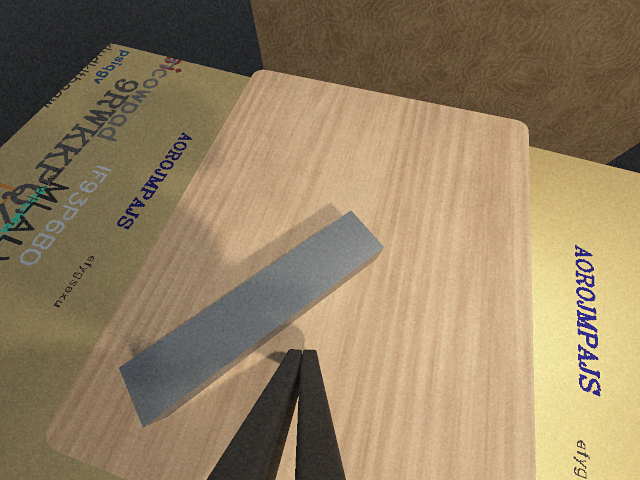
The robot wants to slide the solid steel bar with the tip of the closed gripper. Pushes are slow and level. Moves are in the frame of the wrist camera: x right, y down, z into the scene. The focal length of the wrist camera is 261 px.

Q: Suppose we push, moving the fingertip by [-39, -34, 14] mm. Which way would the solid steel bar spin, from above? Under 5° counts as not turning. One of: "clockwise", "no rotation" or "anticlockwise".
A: clockwise
